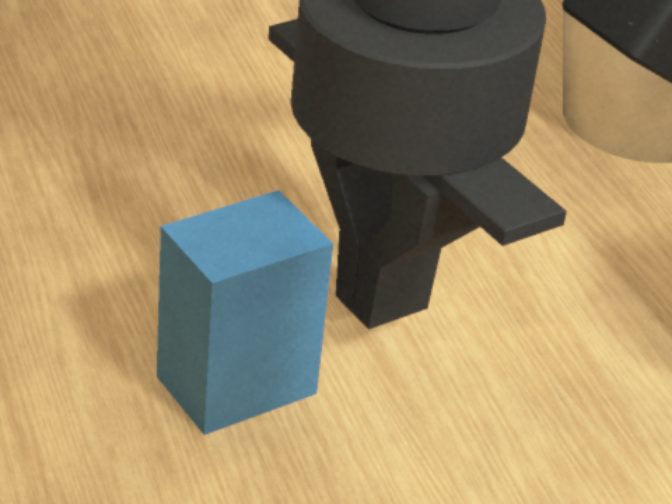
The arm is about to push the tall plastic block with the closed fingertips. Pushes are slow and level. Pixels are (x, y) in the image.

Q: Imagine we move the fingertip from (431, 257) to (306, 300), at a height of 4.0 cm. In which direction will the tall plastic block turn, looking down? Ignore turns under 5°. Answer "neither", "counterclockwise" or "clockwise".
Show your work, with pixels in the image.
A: In the image, it goes mostly left.
The center of mass is at (241, 312). Projected to the push's height, it's at (243, 289).
The push's line passes below the center of mass.
Pushing left, below the center of mass, turns it clockwise.
Answer: clockwise
